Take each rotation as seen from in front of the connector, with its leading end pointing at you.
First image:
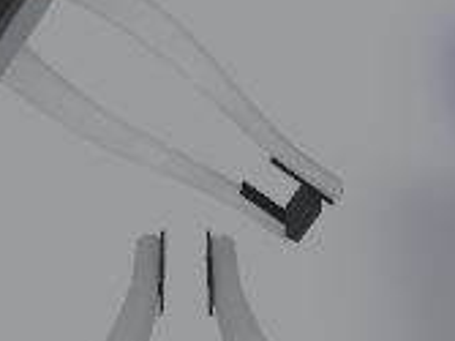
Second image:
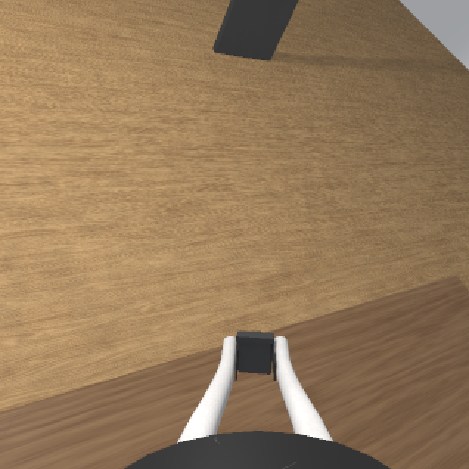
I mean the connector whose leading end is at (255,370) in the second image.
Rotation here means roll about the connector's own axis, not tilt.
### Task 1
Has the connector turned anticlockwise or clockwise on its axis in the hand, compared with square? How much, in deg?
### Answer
Anticlockwise, 7.9°
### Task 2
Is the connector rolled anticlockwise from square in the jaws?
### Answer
Yes
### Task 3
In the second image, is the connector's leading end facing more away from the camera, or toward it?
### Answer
Away
